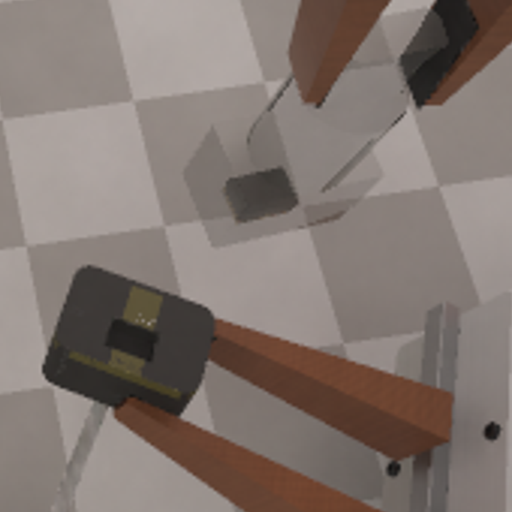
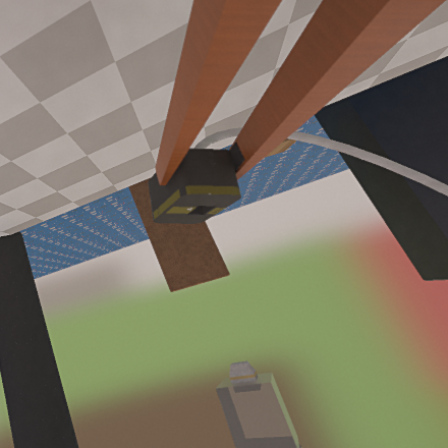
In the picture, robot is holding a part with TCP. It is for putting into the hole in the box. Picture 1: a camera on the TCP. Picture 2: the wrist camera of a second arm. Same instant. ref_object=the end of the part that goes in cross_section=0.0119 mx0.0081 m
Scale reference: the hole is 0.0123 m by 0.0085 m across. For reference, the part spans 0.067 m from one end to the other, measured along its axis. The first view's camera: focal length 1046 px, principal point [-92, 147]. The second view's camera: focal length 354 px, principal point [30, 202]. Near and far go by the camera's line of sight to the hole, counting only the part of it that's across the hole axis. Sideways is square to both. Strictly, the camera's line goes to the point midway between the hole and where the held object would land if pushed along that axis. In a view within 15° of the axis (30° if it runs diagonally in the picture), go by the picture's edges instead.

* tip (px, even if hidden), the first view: [249, 207]
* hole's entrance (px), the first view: [132, 339]
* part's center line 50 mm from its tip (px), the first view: [349, 89]
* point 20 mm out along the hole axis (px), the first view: [150, 302]
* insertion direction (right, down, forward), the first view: [-0.05, 0.60, 0.80]
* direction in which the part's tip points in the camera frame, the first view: [-0.04, 0.45, 0.89]
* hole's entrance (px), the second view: [201, 210]
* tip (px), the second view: [238, 363]
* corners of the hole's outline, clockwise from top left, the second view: [186, 215], [198, 206], [217, 206], [203, 215]
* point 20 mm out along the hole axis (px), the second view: [209, 252]
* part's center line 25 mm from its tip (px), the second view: [267, 440]
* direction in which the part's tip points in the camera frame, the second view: [-0.16, -0.90, 0.41]
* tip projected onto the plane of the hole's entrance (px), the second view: [207, 203]
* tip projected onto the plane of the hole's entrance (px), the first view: [171, 345]

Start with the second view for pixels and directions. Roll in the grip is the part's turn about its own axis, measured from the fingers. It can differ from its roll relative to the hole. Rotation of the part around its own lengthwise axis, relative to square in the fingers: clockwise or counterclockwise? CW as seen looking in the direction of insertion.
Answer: counterclockwise

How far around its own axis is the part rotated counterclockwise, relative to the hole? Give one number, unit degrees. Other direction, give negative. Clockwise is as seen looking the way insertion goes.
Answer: 37

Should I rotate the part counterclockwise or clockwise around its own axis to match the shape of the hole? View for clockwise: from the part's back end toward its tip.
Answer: clockwise

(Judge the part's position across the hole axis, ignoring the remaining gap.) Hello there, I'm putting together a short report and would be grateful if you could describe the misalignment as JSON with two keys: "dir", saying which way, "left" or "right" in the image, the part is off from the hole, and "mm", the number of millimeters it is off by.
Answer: {"dir": "right", "mm": 3.1}

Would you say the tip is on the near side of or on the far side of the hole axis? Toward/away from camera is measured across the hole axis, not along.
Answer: near side

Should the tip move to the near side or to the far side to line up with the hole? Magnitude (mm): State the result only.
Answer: far side, 9.8 mm

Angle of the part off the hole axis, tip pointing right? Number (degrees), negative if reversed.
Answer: -10

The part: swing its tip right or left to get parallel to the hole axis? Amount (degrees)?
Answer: right, 10°

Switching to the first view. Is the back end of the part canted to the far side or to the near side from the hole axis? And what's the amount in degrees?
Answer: near side, 9°
